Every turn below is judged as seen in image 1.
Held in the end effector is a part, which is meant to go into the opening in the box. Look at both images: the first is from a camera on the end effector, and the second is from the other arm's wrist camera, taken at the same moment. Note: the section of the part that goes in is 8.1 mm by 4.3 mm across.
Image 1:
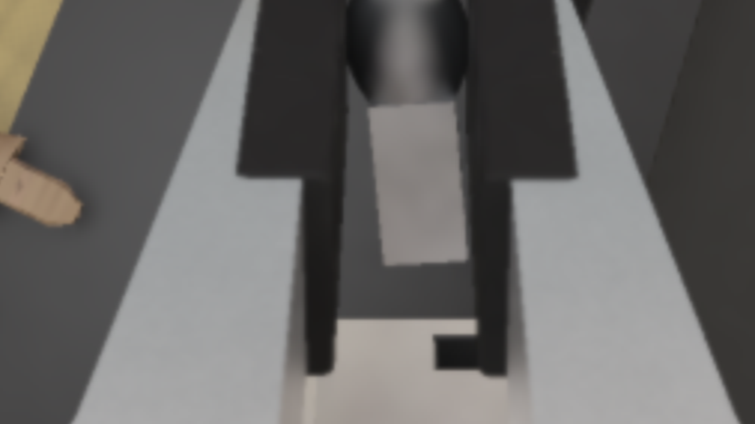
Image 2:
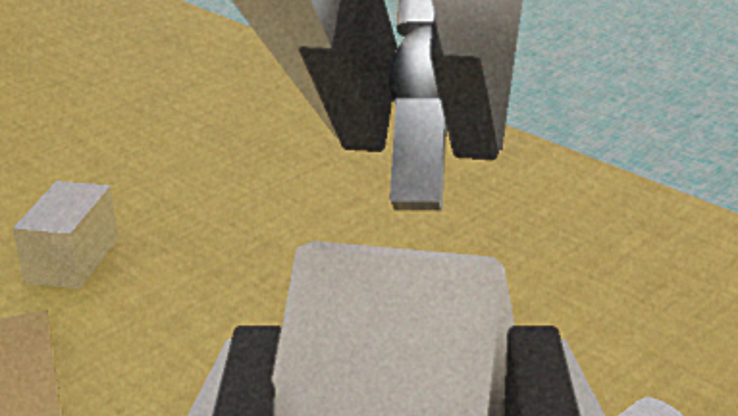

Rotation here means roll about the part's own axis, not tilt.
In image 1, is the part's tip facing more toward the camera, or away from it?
away
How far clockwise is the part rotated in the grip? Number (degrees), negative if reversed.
0
